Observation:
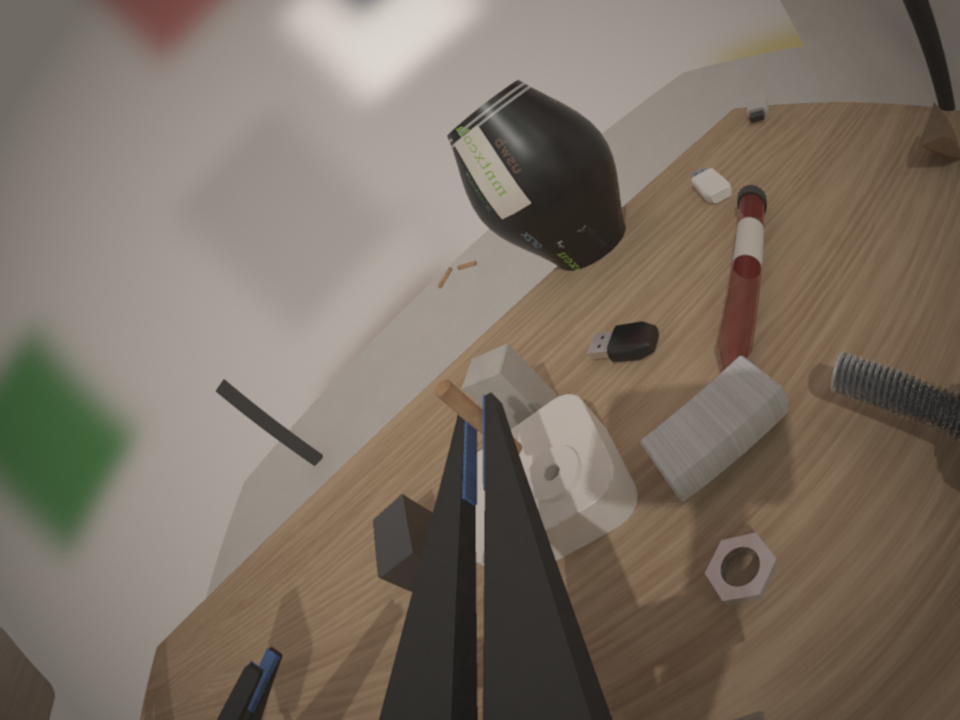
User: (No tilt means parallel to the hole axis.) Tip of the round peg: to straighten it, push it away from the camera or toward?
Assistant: Toward

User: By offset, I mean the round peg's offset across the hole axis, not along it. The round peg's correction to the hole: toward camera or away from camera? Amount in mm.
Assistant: Toward camera, 9.6 mm.

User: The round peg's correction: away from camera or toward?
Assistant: Toward the camera.

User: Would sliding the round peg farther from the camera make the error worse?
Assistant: Yes
